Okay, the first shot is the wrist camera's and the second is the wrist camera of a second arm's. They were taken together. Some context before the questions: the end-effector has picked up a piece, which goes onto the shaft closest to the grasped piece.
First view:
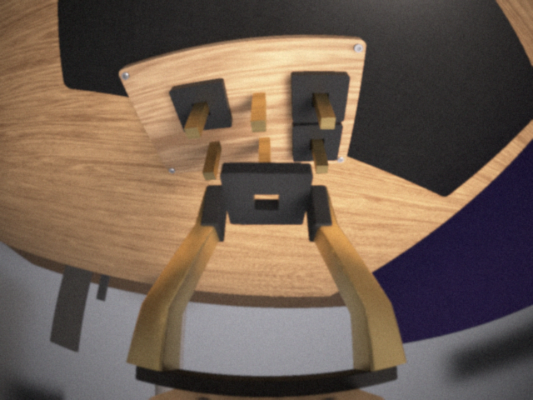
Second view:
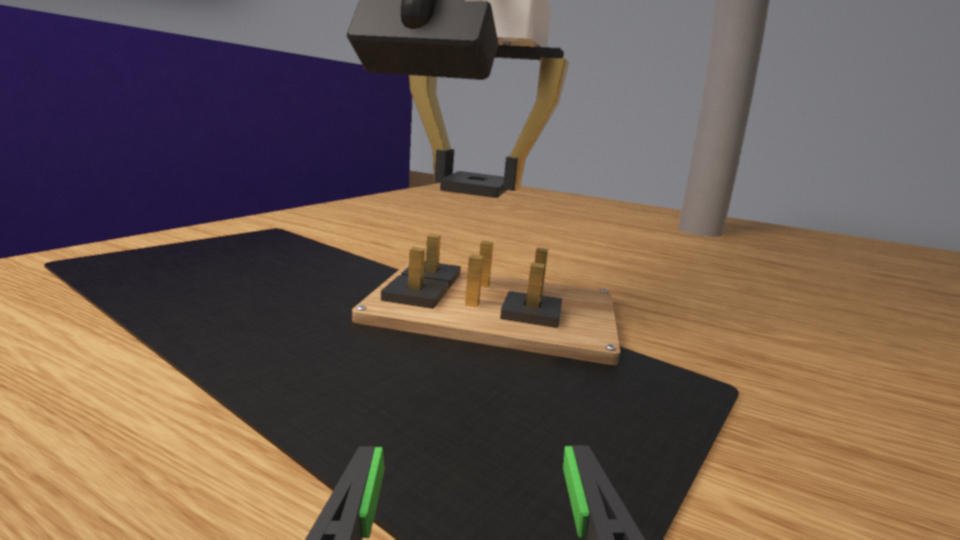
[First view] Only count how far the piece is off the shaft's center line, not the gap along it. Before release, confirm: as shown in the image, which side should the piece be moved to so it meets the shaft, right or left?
Left

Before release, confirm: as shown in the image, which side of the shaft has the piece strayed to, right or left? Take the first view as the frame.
Right

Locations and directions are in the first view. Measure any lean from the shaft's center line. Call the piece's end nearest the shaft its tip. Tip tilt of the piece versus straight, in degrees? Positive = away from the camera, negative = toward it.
+3°

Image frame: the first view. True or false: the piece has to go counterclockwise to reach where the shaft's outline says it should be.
True.

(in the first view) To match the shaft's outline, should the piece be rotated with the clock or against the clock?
against

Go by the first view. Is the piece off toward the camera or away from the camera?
away from the camera

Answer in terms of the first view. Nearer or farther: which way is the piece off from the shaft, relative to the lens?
Farther
